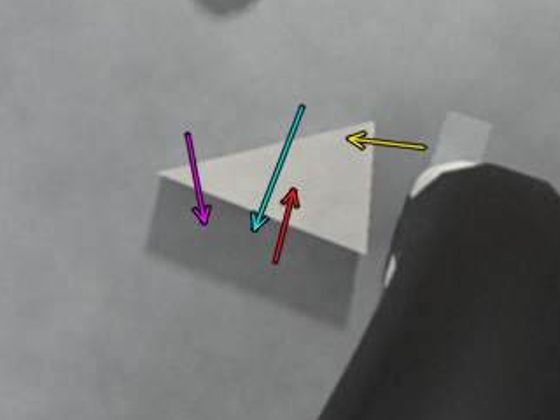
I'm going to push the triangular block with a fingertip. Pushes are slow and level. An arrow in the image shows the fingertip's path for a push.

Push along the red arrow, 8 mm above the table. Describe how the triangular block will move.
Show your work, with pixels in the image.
The push goes from (275, 261) to (293, 190).
In the image, it goes mostly up.
The center of mass is at (297, 183).
The push's line passes through the center of mass.
Pushing up, through the center of mass, slides it with almost no turn.
Answer: It slides along with almost no turn.
